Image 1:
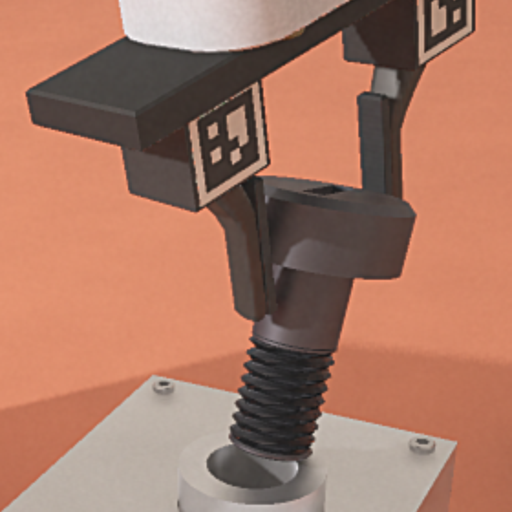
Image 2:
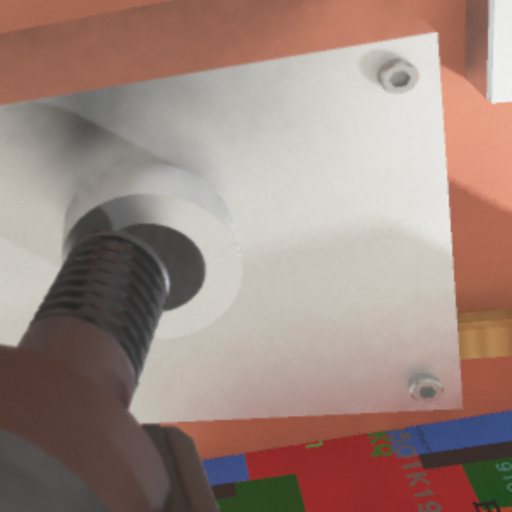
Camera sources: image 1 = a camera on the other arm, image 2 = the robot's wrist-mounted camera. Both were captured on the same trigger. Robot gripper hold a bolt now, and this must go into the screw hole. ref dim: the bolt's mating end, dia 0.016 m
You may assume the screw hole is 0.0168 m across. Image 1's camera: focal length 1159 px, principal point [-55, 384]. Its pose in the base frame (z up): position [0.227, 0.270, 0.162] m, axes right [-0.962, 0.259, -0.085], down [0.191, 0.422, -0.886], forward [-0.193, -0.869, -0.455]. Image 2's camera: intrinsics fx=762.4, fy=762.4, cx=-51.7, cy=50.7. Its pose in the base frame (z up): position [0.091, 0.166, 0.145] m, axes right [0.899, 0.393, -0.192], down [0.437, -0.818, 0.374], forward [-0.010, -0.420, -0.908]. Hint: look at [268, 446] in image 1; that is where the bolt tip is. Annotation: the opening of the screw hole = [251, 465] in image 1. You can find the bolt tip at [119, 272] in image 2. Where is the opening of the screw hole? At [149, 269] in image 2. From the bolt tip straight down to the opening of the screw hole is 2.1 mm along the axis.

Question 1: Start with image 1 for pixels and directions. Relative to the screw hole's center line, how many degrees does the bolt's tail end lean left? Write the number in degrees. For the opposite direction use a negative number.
-10
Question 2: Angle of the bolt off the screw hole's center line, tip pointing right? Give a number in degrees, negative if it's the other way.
-10
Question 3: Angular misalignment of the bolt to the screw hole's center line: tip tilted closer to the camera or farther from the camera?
closer
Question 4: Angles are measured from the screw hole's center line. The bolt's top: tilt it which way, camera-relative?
Toward the camera.
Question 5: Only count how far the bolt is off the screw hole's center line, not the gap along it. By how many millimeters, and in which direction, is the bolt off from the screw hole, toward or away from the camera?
3.5 mm away from the camera
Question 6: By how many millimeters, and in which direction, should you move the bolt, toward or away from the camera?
3.5 mm toward the camera
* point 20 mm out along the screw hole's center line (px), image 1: [255, 370]
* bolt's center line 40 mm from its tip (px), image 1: [317, 239]
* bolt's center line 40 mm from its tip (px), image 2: [23, 481]
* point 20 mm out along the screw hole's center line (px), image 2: [156, 365]
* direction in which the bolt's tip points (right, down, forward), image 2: [0.45, -0.33, 0.83]
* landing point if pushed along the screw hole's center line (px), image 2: [118, 263]
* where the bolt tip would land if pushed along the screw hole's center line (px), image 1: [268, 456]
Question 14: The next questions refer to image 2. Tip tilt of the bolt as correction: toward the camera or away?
As correction, the tip should be tilted 3° toward the camera.
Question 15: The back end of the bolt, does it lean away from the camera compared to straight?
No
